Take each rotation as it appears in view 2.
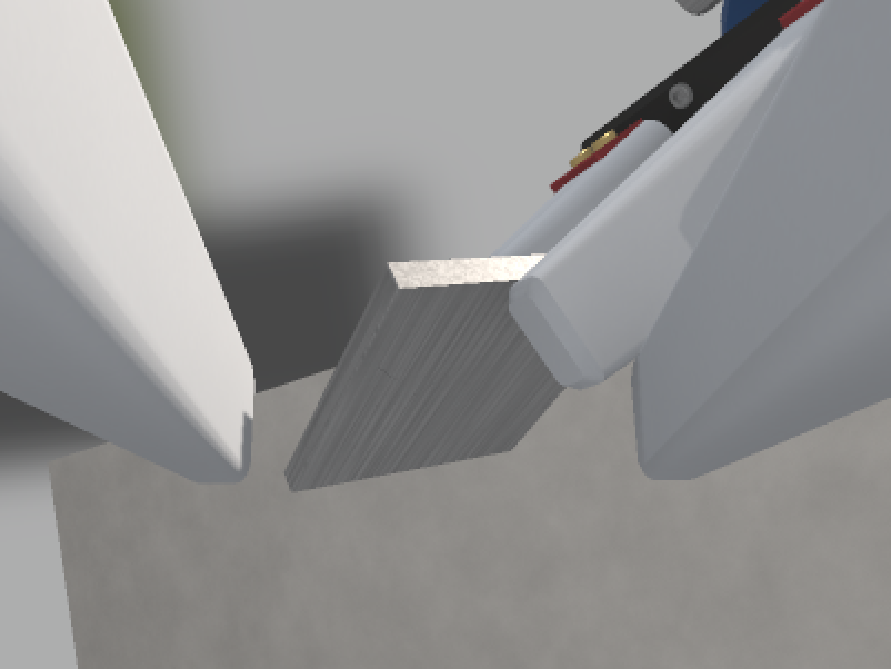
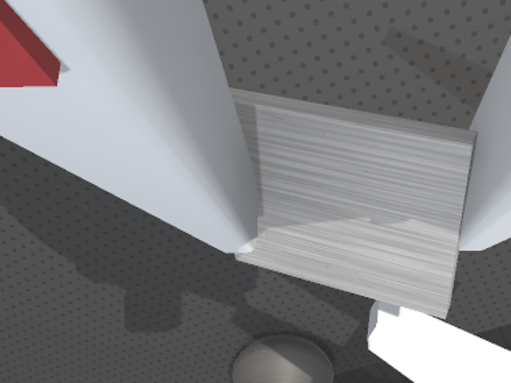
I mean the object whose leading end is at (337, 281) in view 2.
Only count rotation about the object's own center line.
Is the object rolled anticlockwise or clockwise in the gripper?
clockwise

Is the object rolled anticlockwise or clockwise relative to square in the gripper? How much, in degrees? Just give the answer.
clockwise, 22°

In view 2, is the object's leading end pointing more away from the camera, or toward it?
away

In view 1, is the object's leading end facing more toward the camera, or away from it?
toward
